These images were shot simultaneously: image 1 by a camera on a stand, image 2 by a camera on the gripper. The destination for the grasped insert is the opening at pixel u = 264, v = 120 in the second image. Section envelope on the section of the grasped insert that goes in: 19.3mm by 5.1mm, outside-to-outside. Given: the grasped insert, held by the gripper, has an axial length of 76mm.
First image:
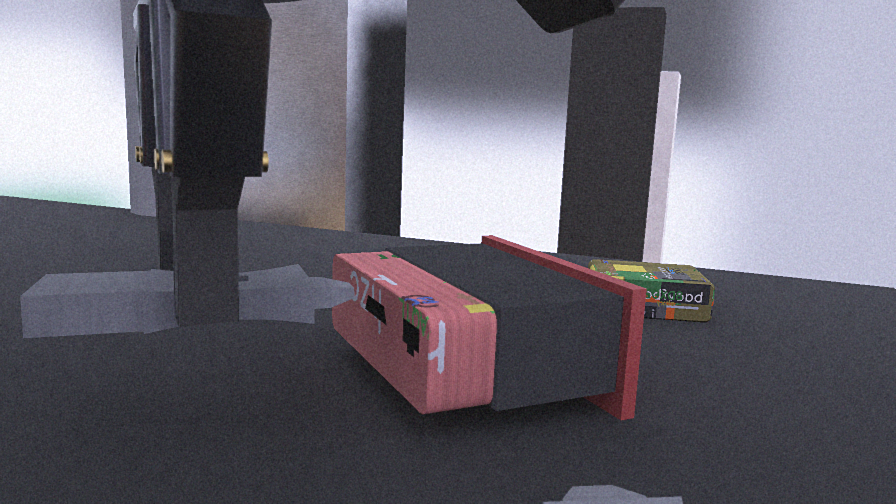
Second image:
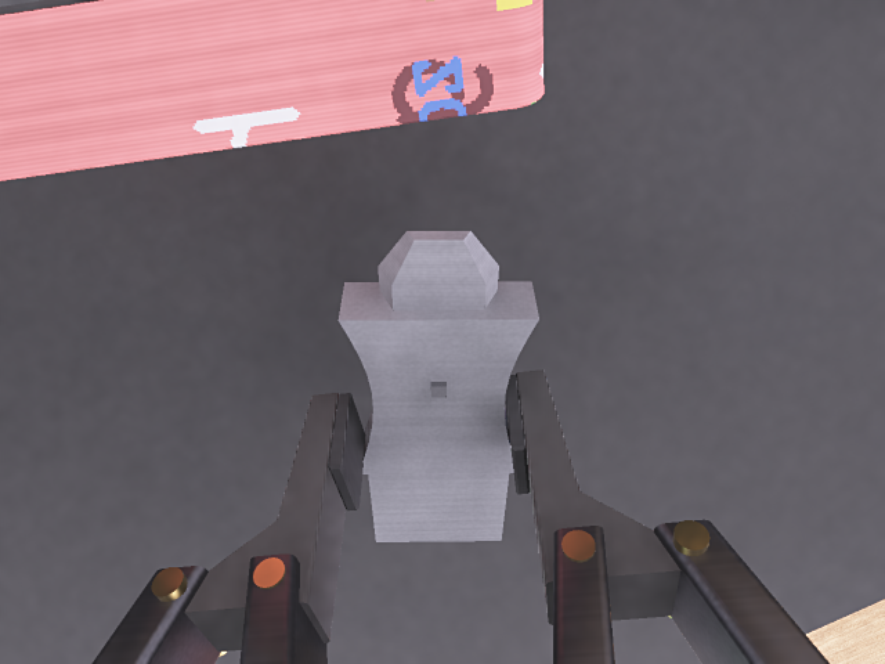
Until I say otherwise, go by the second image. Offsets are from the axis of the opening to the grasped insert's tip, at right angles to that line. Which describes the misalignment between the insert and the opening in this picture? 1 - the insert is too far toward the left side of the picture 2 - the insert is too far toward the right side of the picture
2
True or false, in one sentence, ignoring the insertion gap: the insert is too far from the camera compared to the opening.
False, it is not too far from the camera.
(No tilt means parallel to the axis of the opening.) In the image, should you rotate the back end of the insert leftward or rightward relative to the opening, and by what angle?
Rightward, 7°
